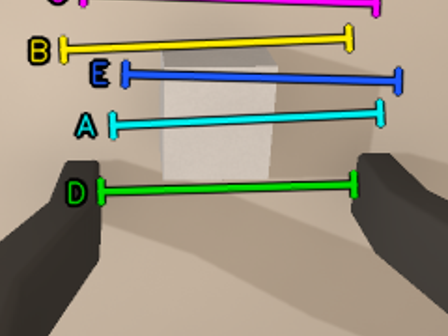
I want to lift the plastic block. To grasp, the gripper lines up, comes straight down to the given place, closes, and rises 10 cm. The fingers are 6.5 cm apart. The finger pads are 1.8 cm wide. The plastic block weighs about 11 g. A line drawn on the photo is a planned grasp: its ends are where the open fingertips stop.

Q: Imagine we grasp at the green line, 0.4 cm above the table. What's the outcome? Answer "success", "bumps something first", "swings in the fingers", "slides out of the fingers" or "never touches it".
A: never touches it
